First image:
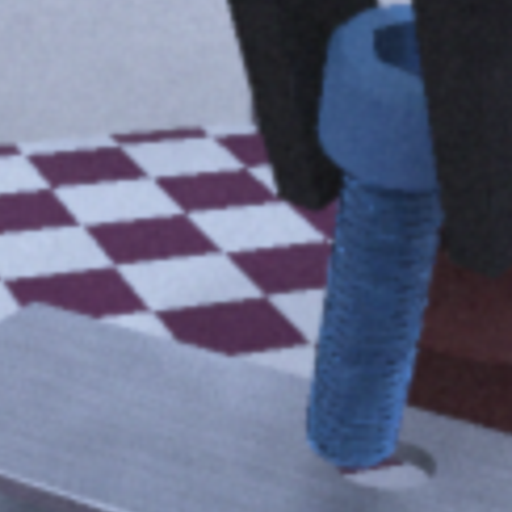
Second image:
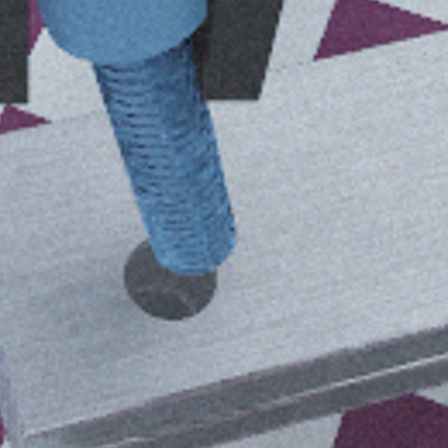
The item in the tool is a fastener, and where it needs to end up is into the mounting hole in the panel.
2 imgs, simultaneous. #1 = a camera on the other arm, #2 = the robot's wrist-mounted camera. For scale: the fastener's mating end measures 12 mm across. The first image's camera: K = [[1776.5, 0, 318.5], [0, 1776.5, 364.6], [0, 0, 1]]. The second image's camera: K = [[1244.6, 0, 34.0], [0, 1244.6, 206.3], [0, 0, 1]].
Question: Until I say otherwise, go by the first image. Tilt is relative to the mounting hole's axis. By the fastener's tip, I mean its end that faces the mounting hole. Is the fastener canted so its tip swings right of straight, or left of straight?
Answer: Left
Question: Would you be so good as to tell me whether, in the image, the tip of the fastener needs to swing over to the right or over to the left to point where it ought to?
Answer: It needs to swing 4.9° over to the right.
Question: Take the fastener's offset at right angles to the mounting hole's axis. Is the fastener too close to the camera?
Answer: Yes.
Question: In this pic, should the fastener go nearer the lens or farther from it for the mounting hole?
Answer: Farther
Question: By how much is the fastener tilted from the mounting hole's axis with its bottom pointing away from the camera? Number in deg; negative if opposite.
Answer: 17.6
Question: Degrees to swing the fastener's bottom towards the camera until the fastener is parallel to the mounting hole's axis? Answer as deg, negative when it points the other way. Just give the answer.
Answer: 17.6
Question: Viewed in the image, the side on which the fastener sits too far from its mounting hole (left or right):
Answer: Left
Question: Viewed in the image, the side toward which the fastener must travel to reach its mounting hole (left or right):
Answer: Right
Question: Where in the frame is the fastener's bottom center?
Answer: (350, 436)
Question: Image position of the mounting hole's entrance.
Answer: (386, 463)
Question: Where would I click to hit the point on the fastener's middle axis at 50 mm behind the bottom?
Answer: (407, 112)
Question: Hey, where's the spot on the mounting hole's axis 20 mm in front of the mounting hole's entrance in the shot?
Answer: (395, 320)
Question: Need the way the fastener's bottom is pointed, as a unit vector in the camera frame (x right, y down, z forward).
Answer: [-0.11, 0.72, 0.69]
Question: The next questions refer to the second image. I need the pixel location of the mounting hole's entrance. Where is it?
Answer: (170, 276)
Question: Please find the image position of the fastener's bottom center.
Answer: (194, 240)
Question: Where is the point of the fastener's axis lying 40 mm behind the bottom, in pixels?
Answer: (139, 41)
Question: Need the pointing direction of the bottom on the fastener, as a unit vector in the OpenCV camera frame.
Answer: [0.25, 0.57, 0.78]
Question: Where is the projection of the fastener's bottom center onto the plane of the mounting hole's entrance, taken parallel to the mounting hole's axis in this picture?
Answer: (190, 252)
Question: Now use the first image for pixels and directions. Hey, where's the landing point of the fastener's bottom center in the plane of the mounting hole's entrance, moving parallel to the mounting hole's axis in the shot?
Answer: (349, 464)
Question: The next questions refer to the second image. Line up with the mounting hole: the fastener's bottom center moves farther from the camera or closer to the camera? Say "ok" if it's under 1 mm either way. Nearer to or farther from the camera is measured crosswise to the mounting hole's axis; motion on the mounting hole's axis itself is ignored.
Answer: closer
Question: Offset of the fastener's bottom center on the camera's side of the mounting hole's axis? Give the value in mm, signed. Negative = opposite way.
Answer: -4
